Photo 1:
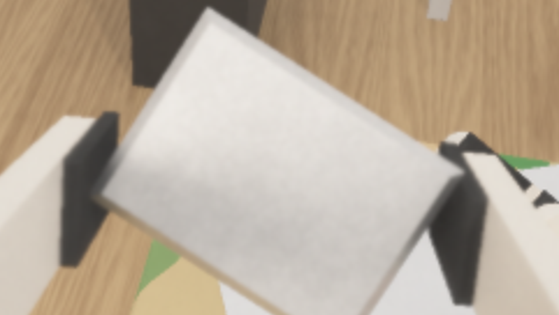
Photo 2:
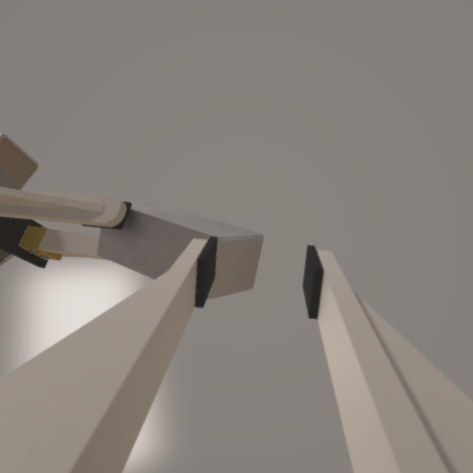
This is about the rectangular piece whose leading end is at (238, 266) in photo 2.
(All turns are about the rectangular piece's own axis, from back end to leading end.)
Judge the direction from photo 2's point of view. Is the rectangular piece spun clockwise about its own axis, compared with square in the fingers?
No

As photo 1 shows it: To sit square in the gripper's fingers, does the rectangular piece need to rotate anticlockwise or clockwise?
Anticlockwise

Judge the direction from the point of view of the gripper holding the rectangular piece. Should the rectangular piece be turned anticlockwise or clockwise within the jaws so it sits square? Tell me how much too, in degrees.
Anticlockwise, 28 degrees
